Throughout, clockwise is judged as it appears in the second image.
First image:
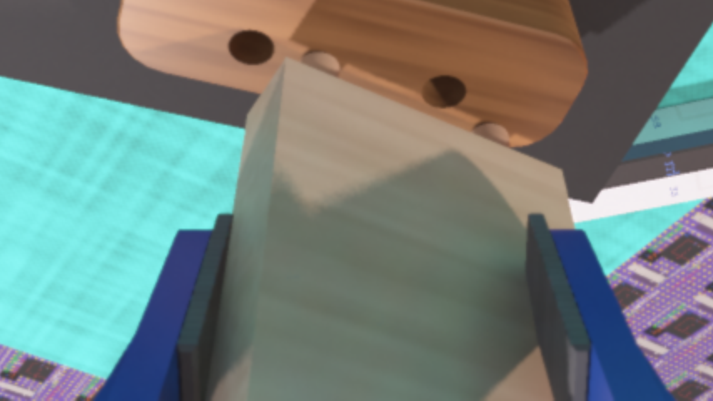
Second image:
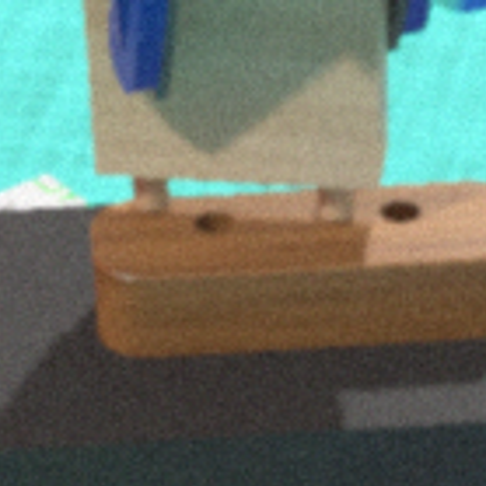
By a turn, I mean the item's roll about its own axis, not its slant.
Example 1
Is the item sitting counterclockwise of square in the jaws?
no
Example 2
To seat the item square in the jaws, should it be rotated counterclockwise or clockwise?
counterclockwise
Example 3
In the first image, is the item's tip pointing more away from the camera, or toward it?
away
